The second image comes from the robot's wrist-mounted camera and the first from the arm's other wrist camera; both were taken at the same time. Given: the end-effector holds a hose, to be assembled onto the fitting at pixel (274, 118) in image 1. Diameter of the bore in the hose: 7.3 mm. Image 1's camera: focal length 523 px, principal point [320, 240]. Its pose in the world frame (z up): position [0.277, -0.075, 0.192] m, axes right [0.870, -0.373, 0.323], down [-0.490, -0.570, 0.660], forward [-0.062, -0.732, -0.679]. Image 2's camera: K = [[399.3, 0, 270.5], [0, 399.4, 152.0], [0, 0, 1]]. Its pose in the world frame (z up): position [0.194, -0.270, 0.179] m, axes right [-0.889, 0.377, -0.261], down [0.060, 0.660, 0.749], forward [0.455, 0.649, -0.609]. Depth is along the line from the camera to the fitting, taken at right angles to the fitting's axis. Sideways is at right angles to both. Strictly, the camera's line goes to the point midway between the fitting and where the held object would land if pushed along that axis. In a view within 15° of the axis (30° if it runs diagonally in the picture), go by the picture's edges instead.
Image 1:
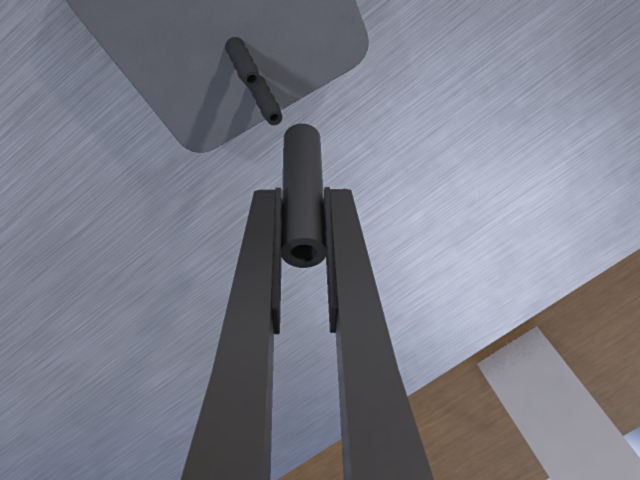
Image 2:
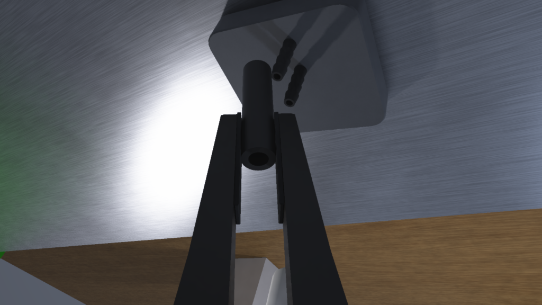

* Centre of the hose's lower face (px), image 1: [302, 138]
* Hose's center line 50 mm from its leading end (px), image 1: [303, 249]
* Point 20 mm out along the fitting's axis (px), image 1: [292, 151]
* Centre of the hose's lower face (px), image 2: [257, 71]
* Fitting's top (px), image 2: [276, 76]
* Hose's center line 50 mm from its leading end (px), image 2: [258, 156]
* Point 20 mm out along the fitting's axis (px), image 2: [265, 106]
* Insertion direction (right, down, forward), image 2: [0.26, -0.75, 0.61]
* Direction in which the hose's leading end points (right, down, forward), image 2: [-0.03, -0.74, 0.67]
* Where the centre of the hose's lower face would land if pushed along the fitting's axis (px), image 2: [260, 63]
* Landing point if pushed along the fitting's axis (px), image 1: [297, 129]

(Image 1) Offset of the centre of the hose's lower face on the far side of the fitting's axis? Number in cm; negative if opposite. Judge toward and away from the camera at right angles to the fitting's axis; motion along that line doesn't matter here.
0.83

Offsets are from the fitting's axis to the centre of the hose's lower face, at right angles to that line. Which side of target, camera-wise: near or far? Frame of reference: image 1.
Far.

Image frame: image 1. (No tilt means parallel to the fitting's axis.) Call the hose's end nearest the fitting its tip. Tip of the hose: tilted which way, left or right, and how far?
17° to the right

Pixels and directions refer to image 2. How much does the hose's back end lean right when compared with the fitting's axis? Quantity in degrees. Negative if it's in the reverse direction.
15

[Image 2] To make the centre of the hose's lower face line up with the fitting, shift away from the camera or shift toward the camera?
Away
